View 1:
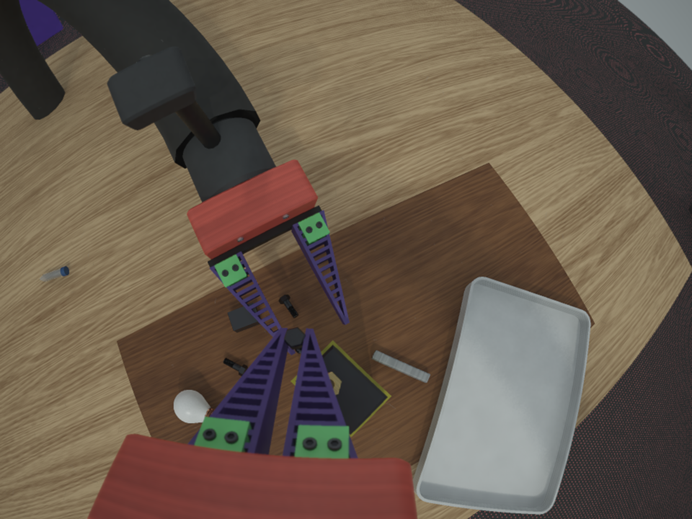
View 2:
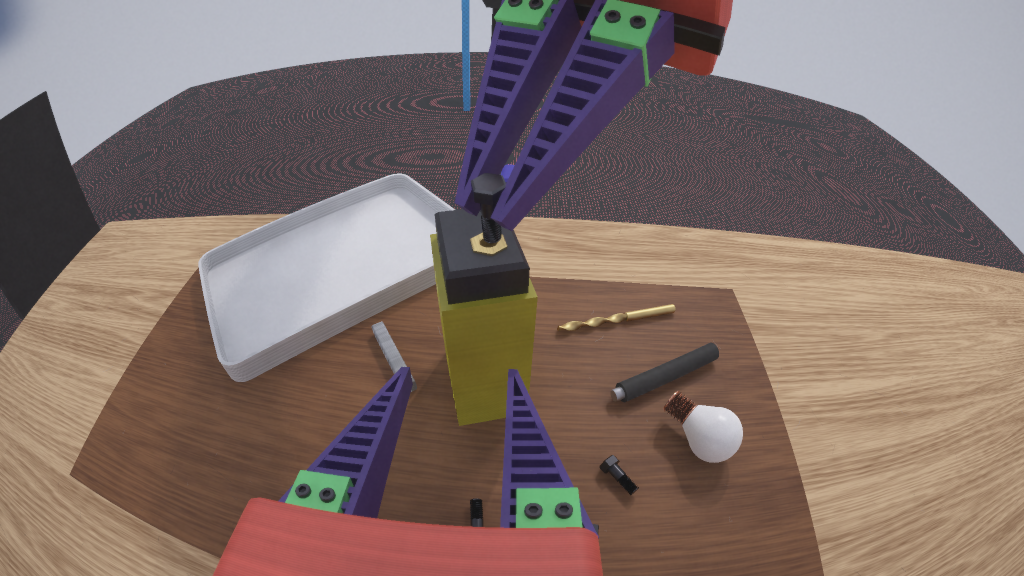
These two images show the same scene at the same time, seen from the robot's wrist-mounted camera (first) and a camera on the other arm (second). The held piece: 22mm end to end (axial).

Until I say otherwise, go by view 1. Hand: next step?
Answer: Swing the held piece's back end 3 degrees right and 8 degrees down in the image, pivoting on its tip. Move the held piece 14.9 mm right and 19.1 mm down in the image. Then guide it straight in.
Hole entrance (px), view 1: (328, 384)
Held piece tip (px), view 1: (300, 348)
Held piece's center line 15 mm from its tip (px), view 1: (296, 340)
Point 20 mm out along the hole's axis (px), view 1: (328, 384)
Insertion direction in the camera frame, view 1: [-0.04, 0.35, 0.94]
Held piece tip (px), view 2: (492, 237)
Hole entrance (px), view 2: (488, 241)
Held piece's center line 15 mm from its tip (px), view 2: (489, 200)
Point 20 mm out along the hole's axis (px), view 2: (487, 196)
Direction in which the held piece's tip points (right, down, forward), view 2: [0.01, 0.64, 0.77]
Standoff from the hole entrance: 19.1 mm
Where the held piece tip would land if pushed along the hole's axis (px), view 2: (492, 282)
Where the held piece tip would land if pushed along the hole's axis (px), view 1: (303, 351)
